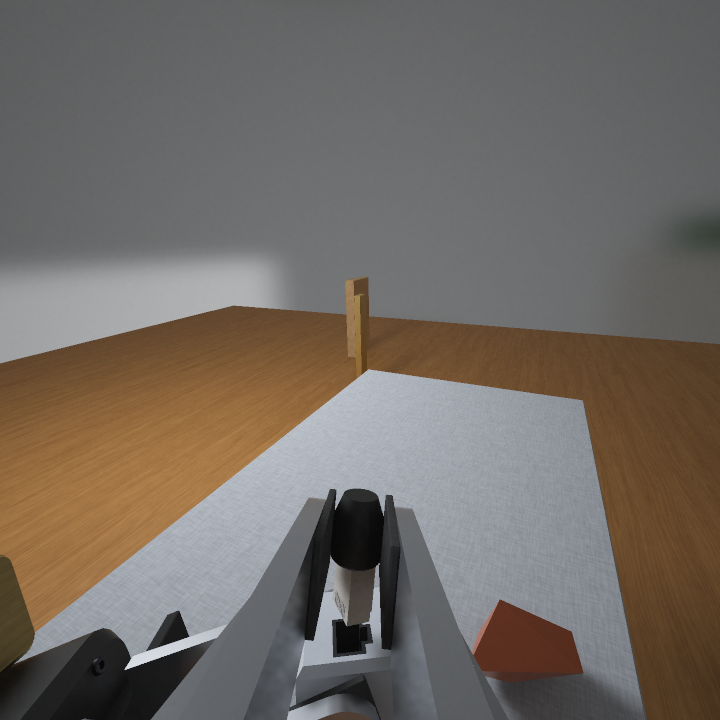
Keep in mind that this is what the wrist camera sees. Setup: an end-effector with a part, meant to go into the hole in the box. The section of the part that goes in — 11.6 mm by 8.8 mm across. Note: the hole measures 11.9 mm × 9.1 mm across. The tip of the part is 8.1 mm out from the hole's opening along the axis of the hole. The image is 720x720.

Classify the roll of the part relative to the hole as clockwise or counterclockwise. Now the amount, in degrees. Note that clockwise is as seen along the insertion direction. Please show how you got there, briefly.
Across its tip, its midline runs from (335, 613) to (364, 607)
Matched to the hole, that would run from (334, 610) to (365, 610)
So it's rolled about 18° counterclockwise
So: counterclockwise, 18°
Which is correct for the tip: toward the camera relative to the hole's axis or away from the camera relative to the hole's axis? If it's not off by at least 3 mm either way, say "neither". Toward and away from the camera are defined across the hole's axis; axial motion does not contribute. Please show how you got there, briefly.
Tip at (350, 610), hole at (348, 635)
Gap along the axis ≈ 8.1 mm
Pushed straight in, it lands at (351, 639)
Its miss has a component of 3.6 px toward the camera
Scale that way ≈ 2.69 px/mm
Offset = 3.6 / 2.69 = 1.3 mm
So: neither
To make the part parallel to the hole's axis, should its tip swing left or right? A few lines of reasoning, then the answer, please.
Tip at (350, 610)
30 mm back along its center line: (360, 504)
If it were straight, that would be at (346, 504)
The difference has a component of 14.1 px right
At about 3.55 px/mm, that's 14.1 / 3.55 = 4.0 mm
Its tail end leans asin(4.0 / 30) = 8° that way, so its tip points left
So: right
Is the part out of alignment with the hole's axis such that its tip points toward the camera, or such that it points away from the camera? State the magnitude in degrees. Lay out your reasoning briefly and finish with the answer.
If it were straight, the part would be seen about 55° from end-on
It's seen about 56° from end-on
Its tail end leans 56 - 55 = 1° away from the camera, so its tip points toward the camera
So: toward, 1°
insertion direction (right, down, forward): [0.04, 1.00, 0.00]
